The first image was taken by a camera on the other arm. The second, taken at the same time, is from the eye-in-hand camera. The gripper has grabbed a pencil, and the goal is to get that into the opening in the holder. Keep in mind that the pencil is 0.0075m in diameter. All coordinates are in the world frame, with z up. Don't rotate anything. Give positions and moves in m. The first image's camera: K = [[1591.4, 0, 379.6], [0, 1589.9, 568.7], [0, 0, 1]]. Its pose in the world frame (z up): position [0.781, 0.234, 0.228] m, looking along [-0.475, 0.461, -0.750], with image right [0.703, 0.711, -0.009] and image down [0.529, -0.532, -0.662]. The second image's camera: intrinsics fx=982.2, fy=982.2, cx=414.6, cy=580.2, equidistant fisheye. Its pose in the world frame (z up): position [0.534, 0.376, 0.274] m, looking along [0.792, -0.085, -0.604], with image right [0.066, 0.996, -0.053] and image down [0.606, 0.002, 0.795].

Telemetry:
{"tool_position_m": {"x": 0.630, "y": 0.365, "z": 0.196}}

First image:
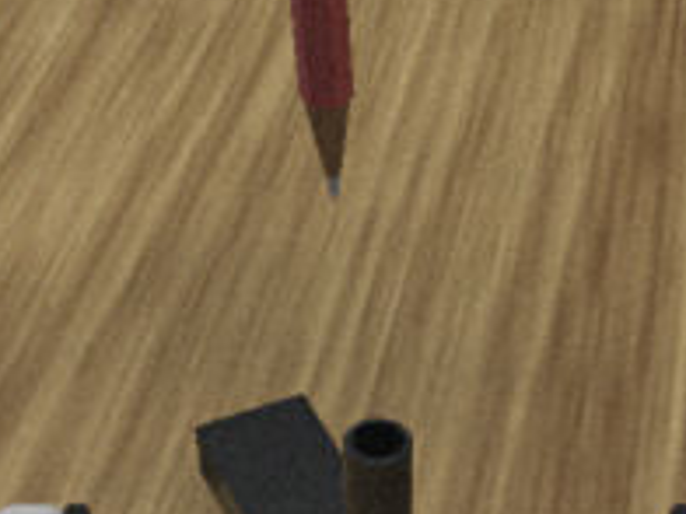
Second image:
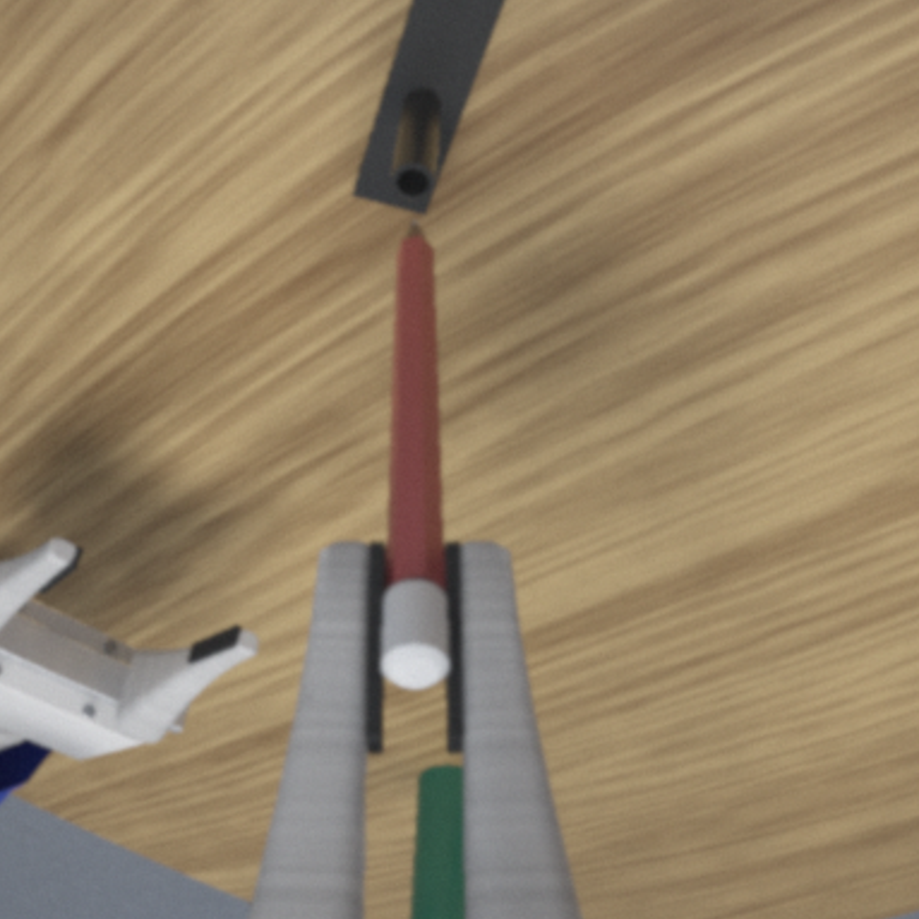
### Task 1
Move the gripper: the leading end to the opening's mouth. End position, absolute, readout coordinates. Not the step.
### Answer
{"x": 0.641, "y": 0.362, "z": 0.159}
